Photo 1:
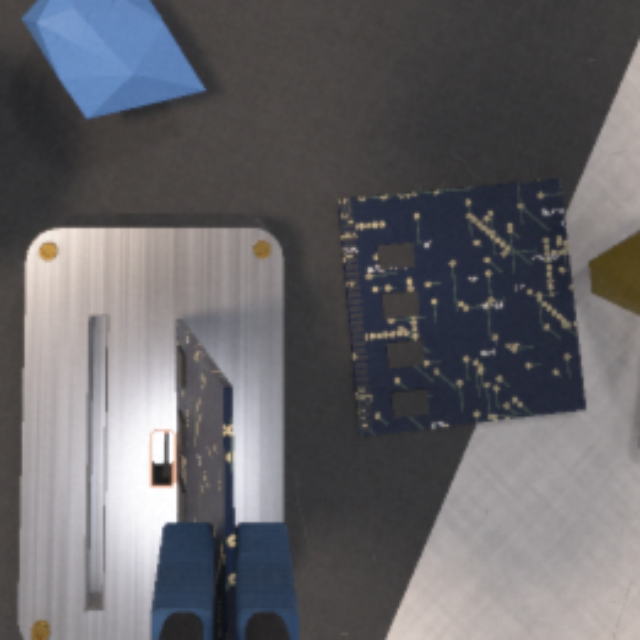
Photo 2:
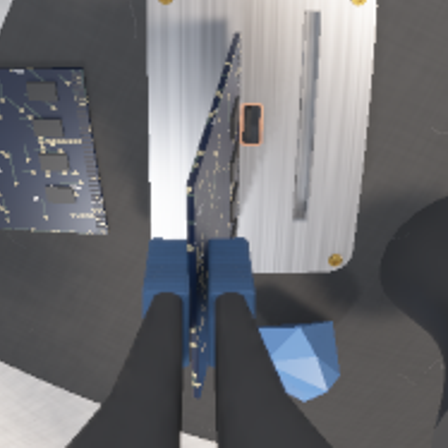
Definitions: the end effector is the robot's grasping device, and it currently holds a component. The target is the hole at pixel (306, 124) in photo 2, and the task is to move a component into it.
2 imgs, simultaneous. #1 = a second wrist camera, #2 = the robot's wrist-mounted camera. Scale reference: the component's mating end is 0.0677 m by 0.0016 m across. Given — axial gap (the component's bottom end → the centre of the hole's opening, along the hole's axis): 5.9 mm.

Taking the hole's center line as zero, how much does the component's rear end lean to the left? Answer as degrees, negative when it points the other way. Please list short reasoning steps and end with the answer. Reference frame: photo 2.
Leading end at [237, 137]
50 mm back along its center line: [208, 254]
If it were straight, that would be at [233, 237]
The difference has a component of 27.9 px to the left
At about 4.55 px/mm, that's 27.9 / 4.55 = 6.1 mm
Its rear end leans asin(6.1 / 50) = 7° that way, so its leading end points to the right
=> 7

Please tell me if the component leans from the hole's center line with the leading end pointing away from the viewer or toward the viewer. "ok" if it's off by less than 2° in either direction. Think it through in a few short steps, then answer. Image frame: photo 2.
Leading end at [237, 137]
50 mm back along its center line: [208, 254]
If it were straight, that would be at [233, 237]
The difference has a component of 17.2 px away from the viewer
At about 3.48 px/mm, that's 17.2 / 3.48 = 4.9 mm
Its rear end leans asin(4.9 / 50) = 6° that way, so its leading end points toward the viewer
=> Toward
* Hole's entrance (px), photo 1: [96, 460]
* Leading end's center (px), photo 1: [179, 464]
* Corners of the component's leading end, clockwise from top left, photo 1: [175, 323], [181, 323], [183, 614], [176, 615]
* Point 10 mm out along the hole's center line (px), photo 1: [91, 481]
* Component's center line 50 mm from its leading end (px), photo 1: [212, 566]
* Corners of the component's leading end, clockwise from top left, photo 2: [234, 36], [240, 36], [238, 221], [233, 220]
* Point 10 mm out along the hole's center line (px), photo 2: [309, 139]
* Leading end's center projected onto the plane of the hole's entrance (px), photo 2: [237, 128]
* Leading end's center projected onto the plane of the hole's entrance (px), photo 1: [179, 453]

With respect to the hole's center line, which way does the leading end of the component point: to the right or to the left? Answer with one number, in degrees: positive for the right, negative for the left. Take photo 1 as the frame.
-6

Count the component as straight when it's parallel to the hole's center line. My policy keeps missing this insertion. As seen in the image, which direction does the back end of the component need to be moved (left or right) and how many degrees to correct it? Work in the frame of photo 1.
Left, 6 degrees

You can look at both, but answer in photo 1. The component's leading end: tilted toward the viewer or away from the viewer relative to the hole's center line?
Away
